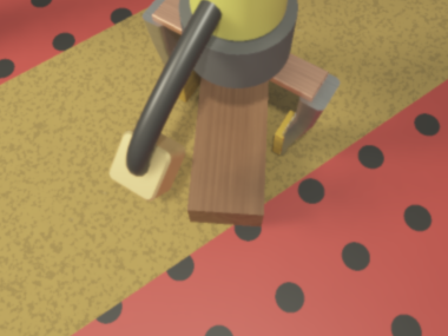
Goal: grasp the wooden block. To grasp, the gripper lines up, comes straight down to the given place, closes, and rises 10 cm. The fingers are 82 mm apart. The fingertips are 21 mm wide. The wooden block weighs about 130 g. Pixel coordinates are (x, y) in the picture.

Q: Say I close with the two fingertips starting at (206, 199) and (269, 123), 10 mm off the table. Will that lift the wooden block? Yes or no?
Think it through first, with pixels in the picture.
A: Way in: a finger hits the wooden block at (265, 97).
Answer: No
